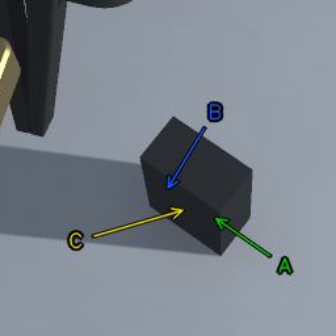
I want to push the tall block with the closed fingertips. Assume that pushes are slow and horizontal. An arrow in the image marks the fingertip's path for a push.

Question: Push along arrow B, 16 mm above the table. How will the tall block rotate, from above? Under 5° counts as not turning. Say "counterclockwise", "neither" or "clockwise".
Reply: counterclockwise

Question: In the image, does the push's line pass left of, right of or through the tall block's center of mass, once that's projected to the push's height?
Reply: Left of it

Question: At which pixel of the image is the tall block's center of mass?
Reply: (198, 189)

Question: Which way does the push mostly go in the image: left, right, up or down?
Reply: down

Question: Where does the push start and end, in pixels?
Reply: From (204, 128) to (168, 187)
